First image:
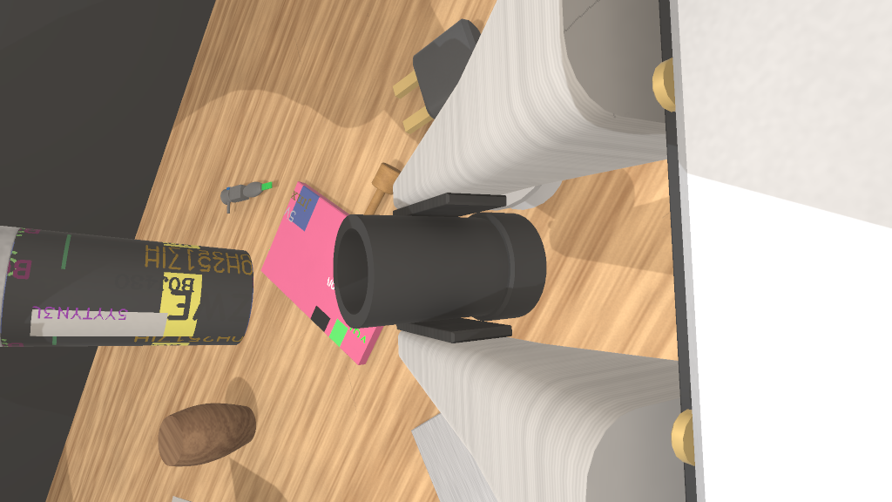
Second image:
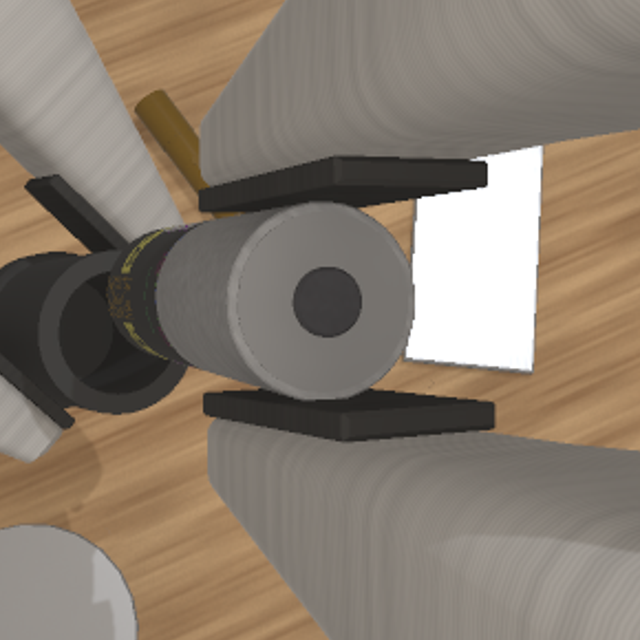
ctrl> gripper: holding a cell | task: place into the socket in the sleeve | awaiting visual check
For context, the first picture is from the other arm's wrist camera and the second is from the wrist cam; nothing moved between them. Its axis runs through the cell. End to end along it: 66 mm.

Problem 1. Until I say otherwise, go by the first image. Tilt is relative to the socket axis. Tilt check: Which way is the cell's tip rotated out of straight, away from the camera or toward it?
The tip is rotated 5° away from the camera.
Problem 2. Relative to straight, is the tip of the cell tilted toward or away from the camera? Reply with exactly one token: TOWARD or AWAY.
AWAY
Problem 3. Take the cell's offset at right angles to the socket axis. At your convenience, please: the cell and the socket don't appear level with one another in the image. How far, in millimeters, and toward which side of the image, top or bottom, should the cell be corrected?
Toward the top, 4.3 mm
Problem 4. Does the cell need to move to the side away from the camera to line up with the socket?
Yes
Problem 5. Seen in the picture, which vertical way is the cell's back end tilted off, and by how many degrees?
Up, 7°
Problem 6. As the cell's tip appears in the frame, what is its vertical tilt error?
Tip tilted down
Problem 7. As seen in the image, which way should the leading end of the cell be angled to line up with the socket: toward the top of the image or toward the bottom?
top
